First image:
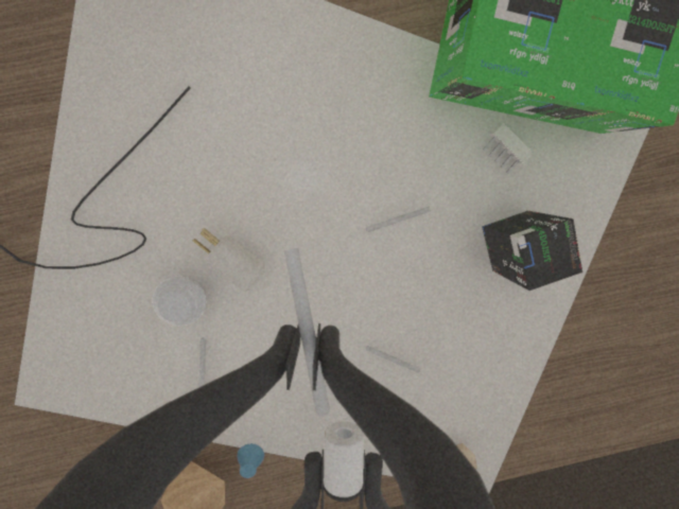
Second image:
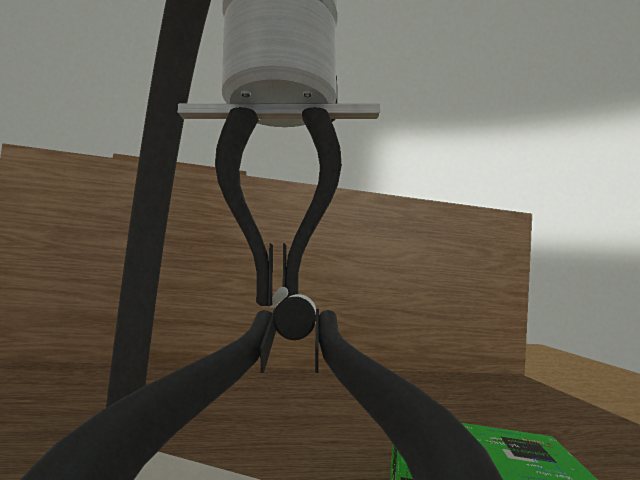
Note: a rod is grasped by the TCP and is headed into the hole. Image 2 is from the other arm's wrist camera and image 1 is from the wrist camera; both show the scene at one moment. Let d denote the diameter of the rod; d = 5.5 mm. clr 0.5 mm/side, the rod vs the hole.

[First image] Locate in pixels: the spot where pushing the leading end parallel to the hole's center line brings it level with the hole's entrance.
(323, 446)

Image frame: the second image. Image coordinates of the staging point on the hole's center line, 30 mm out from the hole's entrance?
(301, 307)

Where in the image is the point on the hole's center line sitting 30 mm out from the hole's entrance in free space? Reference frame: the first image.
(346, 362)

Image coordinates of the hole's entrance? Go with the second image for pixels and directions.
(298, 312)

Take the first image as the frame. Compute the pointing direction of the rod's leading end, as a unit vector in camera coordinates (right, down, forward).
[0.19, 0.98, 0.02]

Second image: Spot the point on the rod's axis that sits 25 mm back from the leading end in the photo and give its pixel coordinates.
(278, 297)

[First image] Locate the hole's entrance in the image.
(344, 432)

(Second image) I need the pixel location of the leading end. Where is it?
(283, 291)

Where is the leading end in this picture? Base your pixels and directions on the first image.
(324, 415)

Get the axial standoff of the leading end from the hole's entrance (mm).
13.0

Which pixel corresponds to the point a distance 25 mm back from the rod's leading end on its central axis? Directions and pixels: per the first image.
(311, 350)

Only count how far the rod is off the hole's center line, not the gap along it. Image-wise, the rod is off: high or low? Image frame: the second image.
High

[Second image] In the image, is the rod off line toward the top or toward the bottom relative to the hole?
Toward the top

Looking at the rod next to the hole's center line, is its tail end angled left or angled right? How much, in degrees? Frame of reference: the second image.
12° left

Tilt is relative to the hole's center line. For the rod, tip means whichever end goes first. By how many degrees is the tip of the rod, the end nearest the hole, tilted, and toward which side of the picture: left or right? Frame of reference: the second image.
12° to the right

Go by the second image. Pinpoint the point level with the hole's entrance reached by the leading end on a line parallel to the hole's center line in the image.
(280, 292)

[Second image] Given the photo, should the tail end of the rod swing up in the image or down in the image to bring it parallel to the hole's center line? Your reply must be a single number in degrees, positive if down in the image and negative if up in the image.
-9

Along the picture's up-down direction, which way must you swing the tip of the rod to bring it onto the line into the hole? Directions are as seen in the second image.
Downward

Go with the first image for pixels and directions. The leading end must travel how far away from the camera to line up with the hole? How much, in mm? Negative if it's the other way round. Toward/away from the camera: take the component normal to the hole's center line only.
8.8
